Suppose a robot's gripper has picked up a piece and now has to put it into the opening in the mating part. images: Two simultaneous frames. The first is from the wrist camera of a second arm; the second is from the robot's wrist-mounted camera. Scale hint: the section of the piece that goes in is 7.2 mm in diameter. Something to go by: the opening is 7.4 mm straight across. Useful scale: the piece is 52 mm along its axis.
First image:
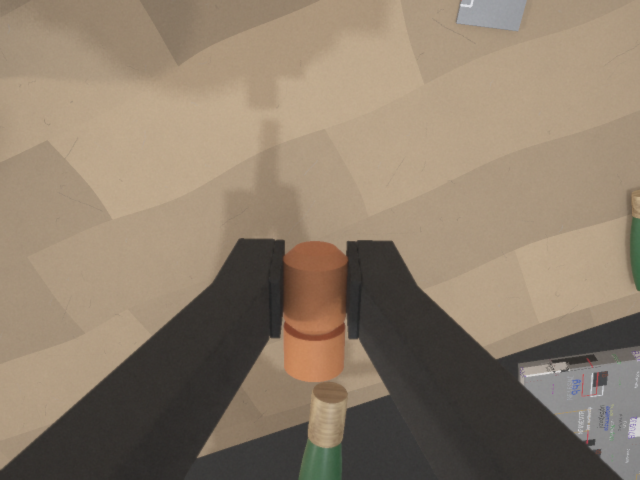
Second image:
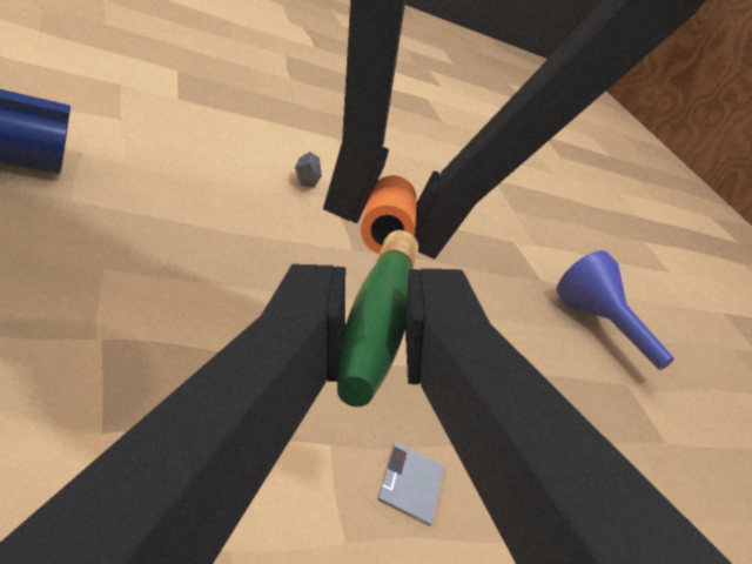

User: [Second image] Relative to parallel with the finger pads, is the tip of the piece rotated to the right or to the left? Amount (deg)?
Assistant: Right, 8°
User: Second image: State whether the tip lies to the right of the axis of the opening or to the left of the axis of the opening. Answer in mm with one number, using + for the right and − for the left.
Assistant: 3.3
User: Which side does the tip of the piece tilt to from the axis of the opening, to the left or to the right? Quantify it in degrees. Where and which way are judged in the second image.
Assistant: Right, 4°
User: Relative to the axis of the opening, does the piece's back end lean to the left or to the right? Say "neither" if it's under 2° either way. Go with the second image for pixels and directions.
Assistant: Left
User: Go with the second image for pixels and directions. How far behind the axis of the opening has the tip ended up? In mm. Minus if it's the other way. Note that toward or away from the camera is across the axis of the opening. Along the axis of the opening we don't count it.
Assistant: 0.6
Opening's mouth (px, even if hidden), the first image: [313, 364]
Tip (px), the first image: [330, 392]
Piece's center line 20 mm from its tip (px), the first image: [321, 471]
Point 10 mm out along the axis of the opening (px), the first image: [313, 407]
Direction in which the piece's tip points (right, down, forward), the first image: [0.09, -0.93, -0.37]
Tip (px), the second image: [401, 246]
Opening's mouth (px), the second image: [387, 230]
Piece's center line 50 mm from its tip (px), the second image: [357, 383]
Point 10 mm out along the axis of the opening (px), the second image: [384, 248]
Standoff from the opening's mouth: 6.0 mm
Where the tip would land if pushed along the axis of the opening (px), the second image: [402, 235]
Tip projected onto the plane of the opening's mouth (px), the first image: [330, 365]
